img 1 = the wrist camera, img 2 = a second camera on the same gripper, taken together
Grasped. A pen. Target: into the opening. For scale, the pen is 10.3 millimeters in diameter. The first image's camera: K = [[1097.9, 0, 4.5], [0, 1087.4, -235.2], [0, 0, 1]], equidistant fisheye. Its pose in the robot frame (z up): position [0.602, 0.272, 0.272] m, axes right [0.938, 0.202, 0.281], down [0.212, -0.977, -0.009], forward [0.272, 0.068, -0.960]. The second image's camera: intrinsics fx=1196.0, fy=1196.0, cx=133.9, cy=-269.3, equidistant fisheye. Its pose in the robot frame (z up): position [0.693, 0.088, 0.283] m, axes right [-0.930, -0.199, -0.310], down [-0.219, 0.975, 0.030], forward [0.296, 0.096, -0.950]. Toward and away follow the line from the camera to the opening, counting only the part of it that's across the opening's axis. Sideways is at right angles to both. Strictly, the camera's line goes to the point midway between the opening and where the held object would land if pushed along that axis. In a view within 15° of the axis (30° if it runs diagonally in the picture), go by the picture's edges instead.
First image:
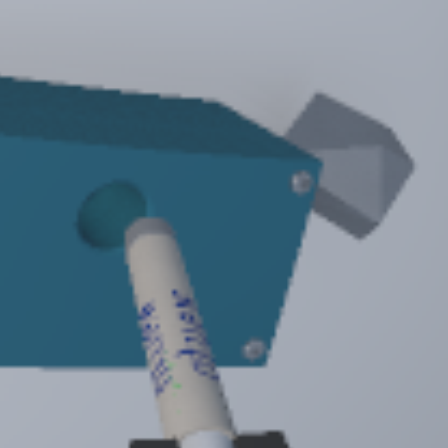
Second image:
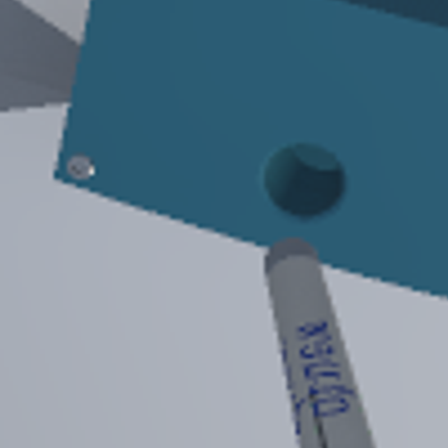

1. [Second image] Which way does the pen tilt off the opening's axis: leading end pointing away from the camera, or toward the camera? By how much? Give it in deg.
7.1° away
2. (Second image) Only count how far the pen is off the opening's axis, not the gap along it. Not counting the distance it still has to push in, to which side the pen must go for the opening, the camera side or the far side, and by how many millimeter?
To the camera side, 5 mm.
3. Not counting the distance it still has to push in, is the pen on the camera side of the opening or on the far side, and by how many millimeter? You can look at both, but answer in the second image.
On the far side, 5 mm.
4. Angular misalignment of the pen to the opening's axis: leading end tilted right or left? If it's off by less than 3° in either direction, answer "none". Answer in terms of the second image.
Left
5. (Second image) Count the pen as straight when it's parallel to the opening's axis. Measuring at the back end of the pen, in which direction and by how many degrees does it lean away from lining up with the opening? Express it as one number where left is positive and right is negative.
-15.7°
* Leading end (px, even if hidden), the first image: (148, 237)
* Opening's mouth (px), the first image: (115, 218)
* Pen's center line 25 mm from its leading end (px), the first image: (163, 293)
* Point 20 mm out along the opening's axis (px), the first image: (150, 252)
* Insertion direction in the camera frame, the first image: [-0.28, 0.01, 0.96]
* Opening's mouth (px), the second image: (302, 182)
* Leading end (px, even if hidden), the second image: (290, 259)
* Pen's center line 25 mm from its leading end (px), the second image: (306, 322)
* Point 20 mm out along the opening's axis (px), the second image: (283, 222)
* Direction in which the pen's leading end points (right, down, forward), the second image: [0.02, -0.01, 1.00]
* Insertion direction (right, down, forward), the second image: [0.31, -0.03, 0.95]
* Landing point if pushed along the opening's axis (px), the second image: (312, 209)
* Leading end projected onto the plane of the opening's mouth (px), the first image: (105, 196)
